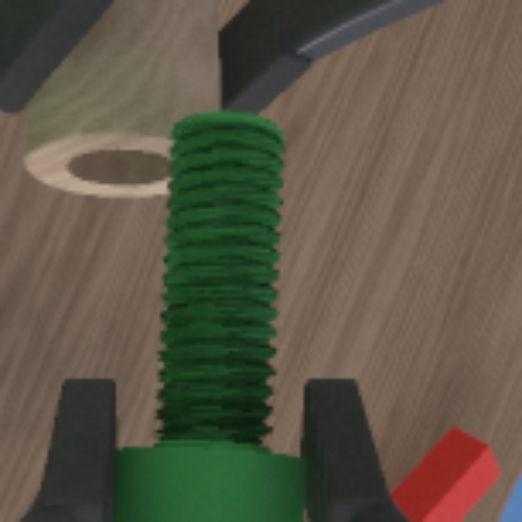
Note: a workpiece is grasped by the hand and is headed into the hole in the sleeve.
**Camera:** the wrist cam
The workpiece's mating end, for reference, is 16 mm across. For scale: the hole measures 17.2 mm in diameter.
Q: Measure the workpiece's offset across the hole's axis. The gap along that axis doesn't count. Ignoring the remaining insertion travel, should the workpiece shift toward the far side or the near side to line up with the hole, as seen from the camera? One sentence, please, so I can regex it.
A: It should shift toward the far side.

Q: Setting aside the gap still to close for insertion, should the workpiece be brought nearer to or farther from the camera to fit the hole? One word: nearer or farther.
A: farther
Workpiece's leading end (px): (228, 131)

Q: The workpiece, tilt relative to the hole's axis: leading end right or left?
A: Right
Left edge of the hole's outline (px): (66, 168)
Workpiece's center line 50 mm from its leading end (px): (209, 500)
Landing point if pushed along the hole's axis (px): (228, 127)
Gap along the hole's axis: 1 mm

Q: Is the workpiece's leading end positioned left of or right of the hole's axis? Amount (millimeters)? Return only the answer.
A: Right, 15 mm

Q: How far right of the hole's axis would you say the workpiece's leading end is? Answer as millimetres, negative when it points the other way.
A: 15
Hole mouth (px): (122, 168)
